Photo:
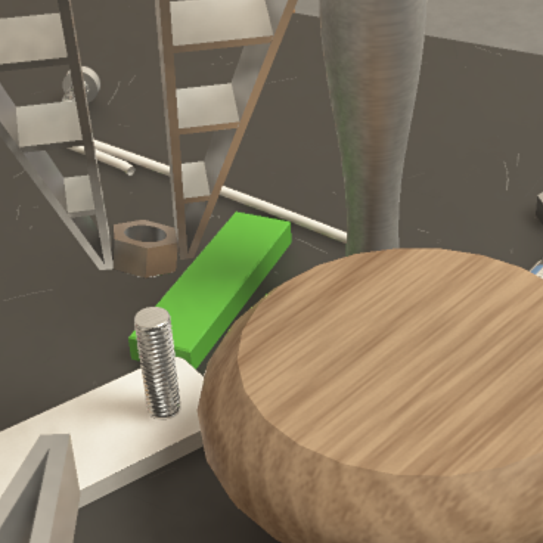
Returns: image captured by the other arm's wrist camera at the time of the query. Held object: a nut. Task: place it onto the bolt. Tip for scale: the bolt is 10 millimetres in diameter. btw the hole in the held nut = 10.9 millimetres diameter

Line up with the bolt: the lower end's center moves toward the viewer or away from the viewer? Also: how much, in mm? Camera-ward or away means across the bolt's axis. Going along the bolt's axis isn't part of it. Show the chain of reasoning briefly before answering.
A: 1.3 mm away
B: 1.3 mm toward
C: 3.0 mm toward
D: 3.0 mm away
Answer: Lower end at (143, 263), bolt at (151, 316)
Gap along the axis ≈ 19.3 mm
Pushed straight on, it lands at (151, 323)
Its miss has a component of 6.6 px toward the viewer
Scale that way ≈ 2.17 px/mm
Offset = 6.6 / 2.17 = 3.0 mm
Final answer: D
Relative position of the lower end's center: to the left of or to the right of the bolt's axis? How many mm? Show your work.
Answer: Lower end at (143, 263), bolt at (151, 316)
Gap along the axis ≈ 19.3 mm
Pushed straight on, it lands at (151, 323)
Its miss has a component of 1.4 px to the left
Scale that way ≈ 3.74 px/mm
Offset = 1.4 / 3.74 = 0.4 mm
Final answer: left, 0.4 mm
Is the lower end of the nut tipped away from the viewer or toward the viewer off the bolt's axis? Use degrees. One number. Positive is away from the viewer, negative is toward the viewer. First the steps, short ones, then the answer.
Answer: If it were straight, the nut would be seen about 57° from end-on
It's seen about 65° from end-on
Its tail end leans 65 - 57 = 8° away from the viewer, so its lower end points toward the viewer
Final answer: -8
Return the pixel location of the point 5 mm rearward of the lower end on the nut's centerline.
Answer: (144, 246)
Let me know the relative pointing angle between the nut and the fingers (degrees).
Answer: 32°
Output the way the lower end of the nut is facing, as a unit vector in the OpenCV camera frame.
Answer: [-0.14, 0.89, 0.44]
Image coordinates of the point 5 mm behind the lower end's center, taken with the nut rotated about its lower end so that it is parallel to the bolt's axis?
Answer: (141, 247)
